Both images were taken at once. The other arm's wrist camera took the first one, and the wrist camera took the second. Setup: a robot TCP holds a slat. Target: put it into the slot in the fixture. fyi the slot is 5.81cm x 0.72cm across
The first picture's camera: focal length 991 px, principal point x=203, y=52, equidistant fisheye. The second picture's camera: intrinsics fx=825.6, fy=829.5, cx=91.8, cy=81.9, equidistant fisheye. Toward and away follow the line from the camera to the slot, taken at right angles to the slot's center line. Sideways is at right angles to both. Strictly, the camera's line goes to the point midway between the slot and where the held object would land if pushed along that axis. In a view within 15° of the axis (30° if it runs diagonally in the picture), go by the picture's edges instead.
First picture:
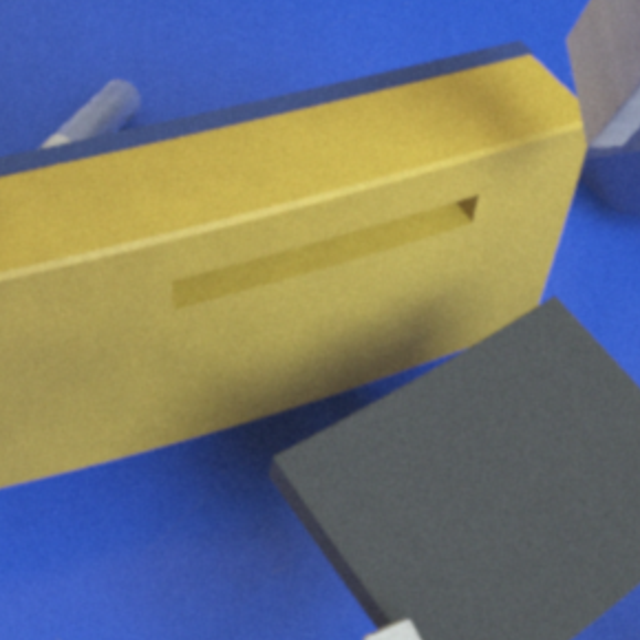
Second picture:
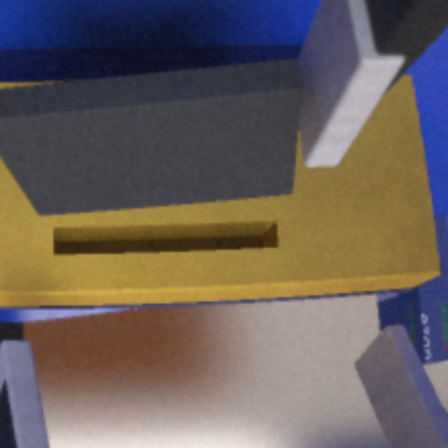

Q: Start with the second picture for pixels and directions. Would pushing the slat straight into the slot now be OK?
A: No. Tilt the slat's tail end 11° right and 7° toward the bottom of the picture, pivoting on its leading end. Shift the slat 3.2 mm right and 4.4 mm toward the bottom of the picture. Then slide it straight in.
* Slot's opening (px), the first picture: x=333, y=251
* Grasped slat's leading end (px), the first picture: x=422, y=382
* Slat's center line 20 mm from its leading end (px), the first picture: x=499, y=476
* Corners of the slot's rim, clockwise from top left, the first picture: x=171, y=280, x=479, y=194, x=472, y=223, x=173, y=310
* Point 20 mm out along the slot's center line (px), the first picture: x=385, y=334
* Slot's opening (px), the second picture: x=167, y=238
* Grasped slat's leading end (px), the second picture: x=163, y=193
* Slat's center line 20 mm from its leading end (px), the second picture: x=153, y=155
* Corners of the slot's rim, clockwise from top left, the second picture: x=53, y=227, x=276, y=220, x=278, y=247, x=53, y=254
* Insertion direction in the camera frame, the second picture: [-0.01, 0.39, 0.92]
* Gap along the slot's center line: 28.1 mm
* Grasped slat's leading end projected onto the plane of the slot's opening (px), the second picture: x=154, y=221
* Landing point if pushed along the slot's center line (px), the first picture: x=347, y=264
